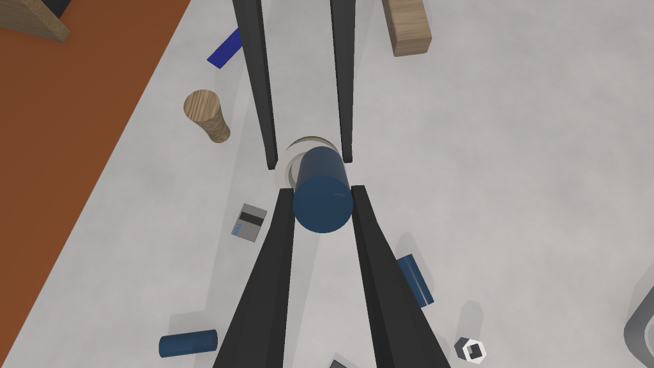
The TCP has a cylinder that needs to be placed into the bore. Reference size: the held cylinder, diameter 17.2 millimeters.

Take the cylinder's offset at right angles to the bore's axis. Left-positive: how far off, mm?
-4.5 mm
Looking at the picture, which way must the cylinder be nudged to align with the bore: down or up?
Down
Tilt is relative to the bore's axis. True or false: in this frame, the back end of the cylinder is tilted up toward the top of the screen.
False
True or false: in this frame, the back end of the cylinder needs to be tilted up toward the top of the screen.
True
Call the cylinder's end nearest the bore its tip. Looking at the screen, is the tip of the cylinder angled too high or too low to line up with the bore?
Too high
